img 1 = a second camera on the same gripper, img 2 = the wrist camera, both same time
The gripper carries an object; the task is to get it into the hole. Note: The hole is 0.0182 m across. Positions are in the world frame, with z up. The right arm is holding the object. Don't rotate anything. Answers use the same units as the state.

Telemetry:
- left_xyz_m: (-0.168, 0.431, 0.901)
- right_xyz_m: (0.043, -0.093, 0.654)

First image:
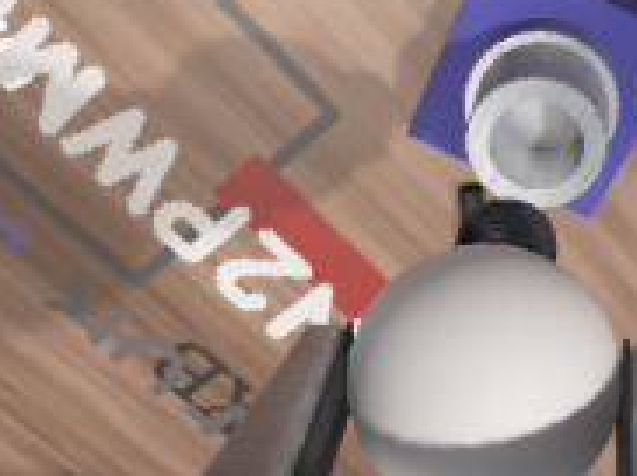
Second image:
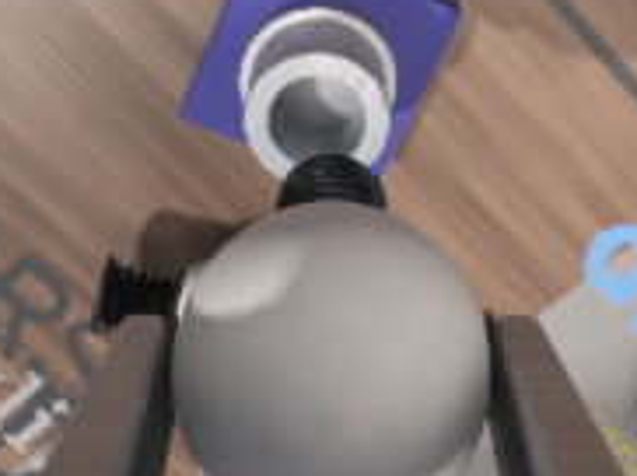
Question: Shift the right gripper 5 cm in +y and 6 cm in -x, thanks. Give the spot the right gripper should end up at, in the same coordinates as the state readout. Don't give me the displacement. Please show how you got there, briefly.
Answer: Now at (0.043, -0.093, 0.654)
Move by (-0.060, 0.050, 0.000)
x: 0.043 - 0.060 = -0.017
y: -0.093 + 0.050 = -0.043
z: 0.654 + 0.000 = 0.654
=> (-0.017, -0.043, 0.654)
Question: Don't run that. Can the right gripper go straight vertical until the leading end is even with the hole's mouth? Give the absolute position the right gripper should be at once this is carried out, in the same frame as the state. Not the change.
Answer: (0.043, -0.093, 0.622)
